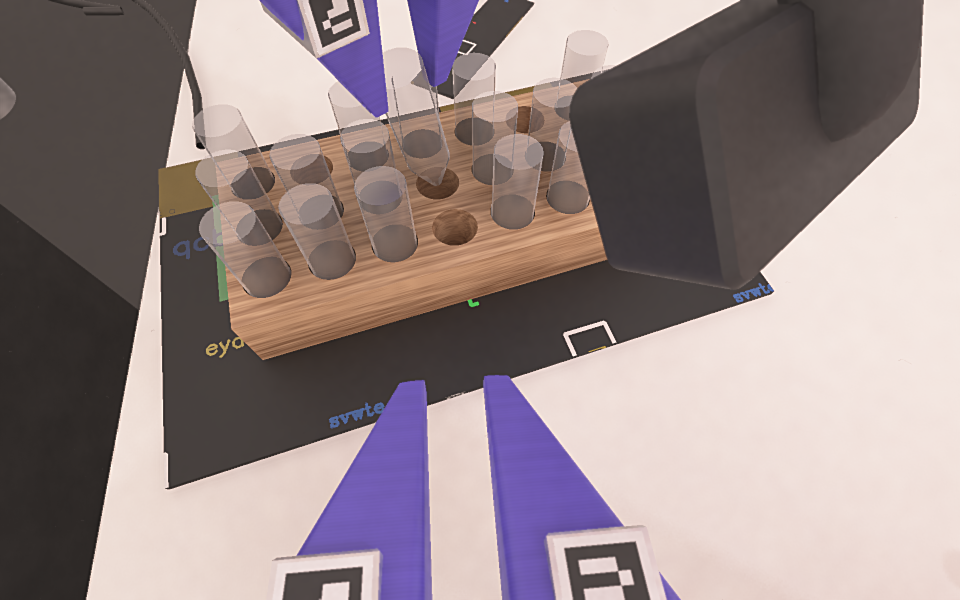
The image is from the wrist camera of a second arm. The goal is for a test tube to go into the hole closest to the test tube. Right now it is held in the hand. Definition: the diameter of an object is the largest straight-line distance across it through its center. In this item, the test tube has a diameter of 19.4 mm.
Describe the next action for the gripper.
Tilt the test tube's top 9 deg to the right and 6 deg away from the viewer, pivoting on its leading end. Then slide it straight in.
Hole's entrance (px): [437, 182]
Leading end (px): [436, 181]
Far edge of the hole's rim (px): [436, 167]
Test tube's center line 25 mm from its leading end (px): [424, 146]
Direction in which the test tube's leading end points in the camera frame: [0.13, 0.37, 0.92]
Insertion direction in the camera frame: [0.00, 0.49, 0.87]
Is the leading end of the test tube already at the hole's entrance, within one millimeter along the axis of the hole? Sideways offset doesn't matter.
Yes
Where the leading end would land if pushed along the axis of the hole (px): [436, 182]
